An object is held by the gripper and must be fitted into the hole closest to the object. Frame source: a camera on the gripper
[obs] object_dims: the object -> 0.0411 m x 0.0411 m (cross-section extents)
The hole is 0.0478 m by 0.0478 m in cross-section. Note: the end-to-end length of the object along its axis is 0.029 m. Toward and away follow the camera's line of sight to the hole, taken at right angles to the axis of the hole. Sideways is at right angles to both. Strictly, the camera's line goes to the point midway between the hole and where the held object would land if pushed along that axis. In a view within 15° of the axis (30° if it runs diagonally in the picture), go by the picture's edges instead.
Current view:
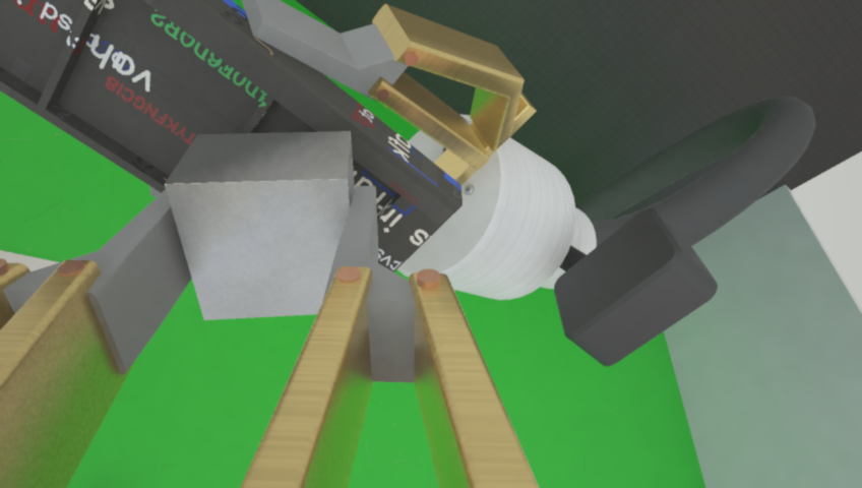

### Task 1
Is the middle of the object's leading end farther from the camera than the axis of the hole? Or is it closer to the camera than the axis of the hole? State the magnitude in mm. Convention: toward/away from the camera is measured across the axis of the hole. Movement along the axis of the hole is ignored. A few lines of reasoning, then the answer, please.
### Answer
Leading end at [285, 198], hole at [298, 201]
Gap along the axis ≈ 13.3 mm
Pushed straight in, it lands at [295, 178]
Its miss has a component of 19.3 px closer to the camera
Scale that way ≈ 2.67 px/mm
Offset = 19.3 / 2.67 = 7.2 mm
=> 7.2 mm closer

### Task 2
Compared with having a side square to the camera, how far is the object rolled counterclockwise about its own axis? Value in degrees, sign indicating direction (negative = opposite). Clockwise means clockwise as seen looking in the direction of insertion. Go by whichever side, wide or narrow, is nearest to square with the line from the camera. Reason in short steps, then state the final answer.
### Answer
Across its leading end, its midline runs from [213, 200] to [355, 196]
Square to the camera, that would run from [212, 179] to [352, 216]
So it's rolled about 20° counterclockwise
=> 20

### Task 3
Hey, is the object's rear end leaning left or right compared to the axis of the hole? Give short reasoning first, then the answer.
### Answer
Leading end at [285, 198]
20 mm back along its center line: [275, 234]
If it were straight, that would be at [266, 233]
The difference has a component of 8.9 px right
At about 3.91 px/mm, that's 8.9 / 3.91 = 2.3 mm
Its rear end leans asin(2.3 / 20) = 7° that way, so its leading end points left
=> right

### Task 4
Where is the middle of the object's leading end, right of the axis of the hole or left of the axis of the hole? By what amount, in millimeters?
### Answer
3.9 mm left
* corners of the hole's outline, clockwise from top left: [274, 99], [401, 195], [317, 284], [197, 207]
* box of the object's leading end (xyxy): [197, 131, 359, 257]
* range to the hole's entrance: 18.0 cm
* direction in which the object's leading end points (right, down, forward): [-0.10, -0.56, 0.82]
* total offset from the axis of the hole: 8.2 mm
